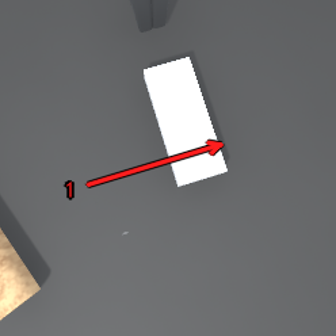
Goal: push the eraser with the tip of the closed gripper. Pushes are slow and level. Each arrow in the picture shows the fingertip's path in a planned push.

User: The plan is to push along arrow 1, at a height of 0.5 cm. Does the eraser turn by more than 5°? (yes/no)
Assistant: yes
